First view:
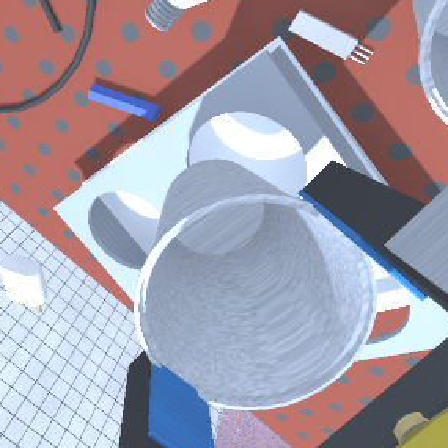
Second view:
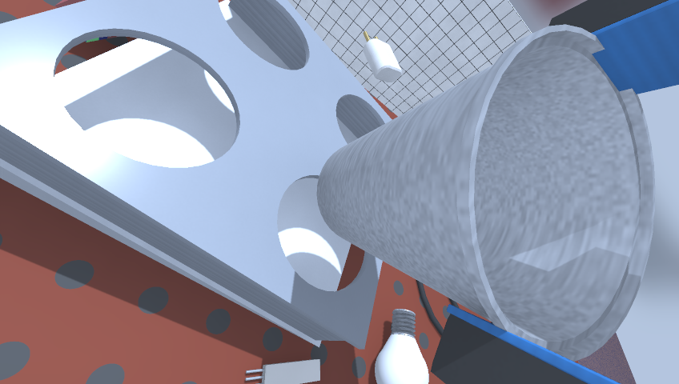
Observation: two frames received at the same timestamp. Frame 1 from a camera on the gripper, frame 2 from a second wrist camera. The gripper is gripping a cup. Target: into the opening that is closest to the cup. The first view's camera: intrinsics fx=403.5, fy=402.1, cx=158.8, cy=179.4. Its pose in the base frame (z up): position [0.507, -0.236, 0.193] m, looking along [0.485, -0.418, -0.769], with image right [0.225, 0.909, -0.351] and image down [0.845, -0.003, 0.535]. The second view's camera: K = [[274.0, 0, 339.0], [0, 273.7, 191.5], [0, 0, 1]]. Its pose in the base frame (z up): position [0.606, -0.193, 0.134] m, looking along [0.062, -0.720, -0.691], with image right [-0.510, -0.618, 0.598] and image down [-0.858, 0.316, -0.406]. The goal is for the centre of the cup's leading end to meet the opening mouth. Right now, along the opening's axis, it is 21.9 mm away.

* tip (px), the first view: [214, 209]
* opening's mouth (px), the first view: [243, 169]
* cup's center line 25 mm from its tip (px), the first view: [222, 229]
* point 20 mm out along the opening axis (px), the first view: [231, 191]
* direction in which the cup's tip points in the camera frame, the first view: [0.01, -0.24, 0.97]
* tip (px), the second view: [363, 192]
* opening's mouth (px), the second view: [329, 229]
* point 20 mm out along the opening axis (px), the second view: [359, 216]
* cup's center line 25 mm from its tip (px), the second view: [398, 192]
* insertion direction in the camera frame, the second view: [-0.66, 0.35, 0.66]
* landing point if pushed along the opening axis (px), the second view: [331, 208]
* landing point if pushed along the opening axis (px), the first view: [228, 184]
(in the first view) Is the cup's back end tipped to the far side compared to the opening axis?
no
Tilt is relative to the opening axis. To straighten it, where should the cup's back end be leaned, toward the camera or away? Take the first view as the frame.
It should be leaned away from the camera.
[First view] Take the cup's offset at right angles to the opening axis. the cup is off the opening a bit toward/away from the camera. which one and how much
away, 11.1 mm
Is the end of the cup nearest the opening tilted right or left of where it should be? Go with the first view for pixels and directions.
left
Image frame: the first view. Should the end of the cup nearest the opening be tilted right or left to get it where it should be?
right
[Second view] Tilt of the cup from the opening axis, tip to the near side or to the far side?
far side
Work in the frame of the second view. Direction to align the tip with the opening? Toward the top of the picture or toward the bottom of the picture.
down
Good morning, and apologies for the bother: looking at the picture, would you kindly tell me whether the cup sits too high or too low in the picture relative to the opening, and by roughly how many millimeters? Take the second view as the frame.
Too high, by 8.7 mm
